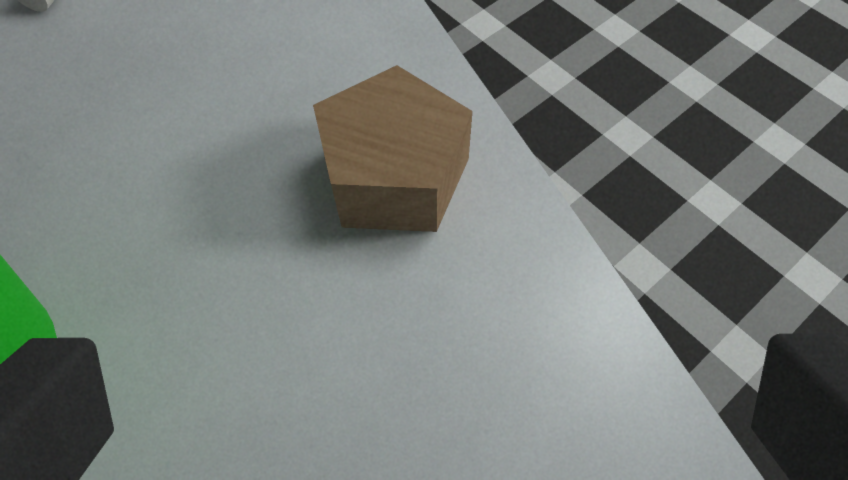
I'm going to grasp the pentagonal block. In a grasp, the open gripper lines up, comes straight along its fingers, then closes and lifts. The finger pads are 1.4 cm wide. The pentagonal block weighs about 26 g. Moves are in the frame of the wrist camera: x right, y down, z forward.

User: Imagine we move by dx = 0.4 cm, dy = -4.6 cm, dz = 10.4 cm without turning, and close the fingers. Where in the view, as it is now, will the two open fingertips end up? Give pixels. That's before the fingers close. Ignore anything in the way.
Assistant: (285, 163) and (597, 161)

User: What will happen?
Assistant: It's held firmly, and lifts cleanly.
